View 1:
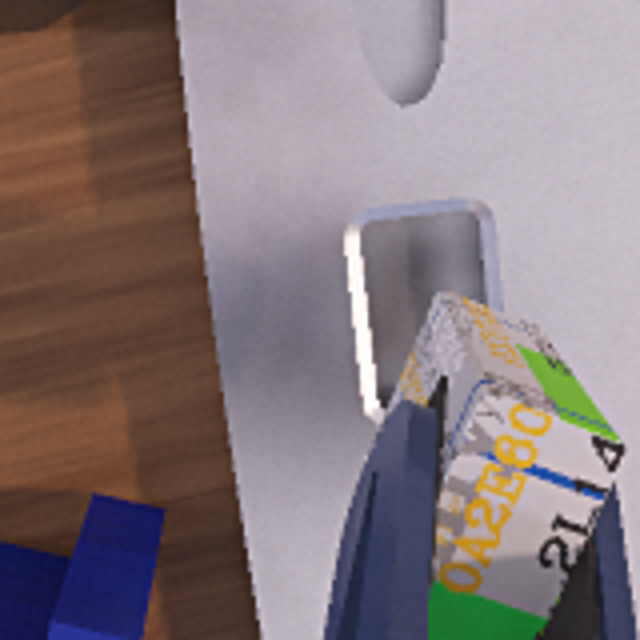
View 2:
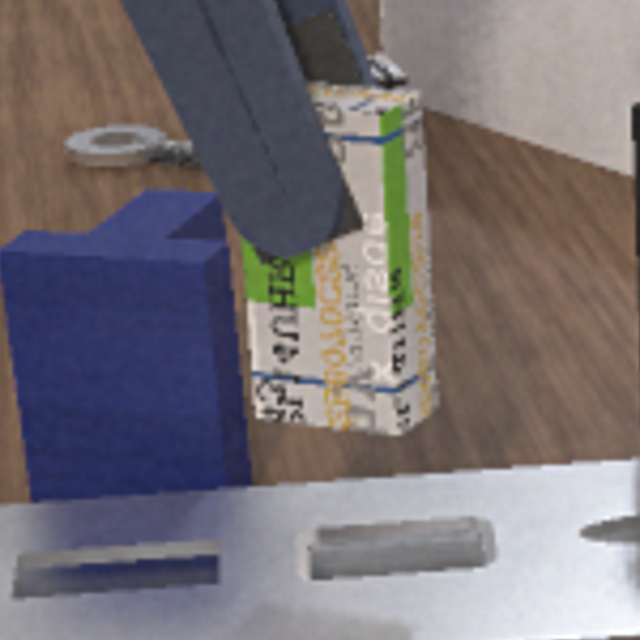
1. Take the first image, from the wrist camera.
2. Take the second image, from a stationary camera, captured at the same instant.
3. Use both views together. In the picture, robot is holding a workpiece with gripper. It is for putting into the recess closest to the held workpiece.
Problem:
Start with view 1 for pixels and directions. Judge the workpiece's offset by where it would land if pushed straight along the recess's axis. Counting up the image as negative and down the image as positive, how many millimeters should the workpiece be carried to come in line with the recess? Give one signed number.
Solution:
-6.1 mm
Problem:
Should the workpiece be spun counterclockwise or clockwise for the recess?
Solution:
Counterclockwise
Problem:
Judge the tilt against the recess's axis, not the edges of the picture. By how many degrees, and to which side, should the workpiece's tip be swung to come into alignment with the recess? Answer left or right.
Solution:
2 degrees, left
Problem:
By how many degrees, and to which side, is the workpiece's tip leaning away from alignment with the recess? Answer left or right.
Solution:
2 degrees, right
